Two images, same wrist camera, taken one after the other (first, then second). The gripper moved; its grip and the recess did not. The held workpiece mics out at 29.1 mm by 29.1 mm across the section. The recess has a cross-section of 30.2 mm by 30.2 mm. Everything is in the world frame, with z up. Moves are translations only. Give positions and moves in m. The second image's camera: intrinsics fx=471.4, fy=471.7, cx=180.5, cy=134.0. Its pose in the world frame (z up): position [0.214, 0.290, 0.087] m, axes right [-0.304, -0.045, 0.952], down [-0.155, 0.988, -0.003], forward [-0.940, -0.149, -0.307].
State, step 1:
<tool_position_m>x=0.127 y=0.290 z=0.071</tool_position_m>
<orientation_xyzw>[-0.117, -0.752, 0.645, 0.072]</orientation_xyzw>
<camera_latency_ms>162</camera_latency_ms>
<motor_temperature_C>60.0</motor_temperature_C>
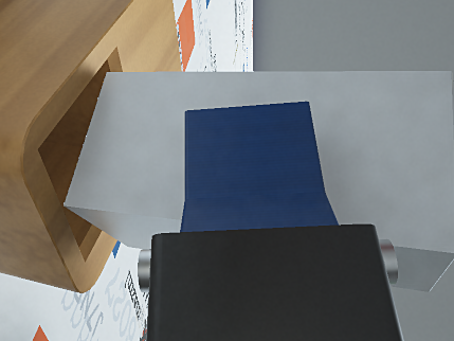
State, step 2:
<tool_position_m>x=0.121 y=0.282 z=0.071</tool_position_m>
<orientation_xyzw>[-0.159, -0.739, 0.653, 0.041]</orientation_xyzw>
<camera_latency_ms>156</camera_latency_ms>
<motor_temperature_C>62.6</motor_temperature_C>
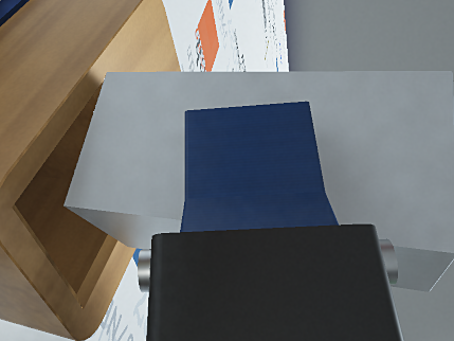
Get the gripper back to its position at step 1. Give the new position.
x=0.127 y=0.290 z=0.071
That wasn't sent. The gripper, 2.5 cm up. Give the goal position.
x=0.121 y=0.282 z=0.096
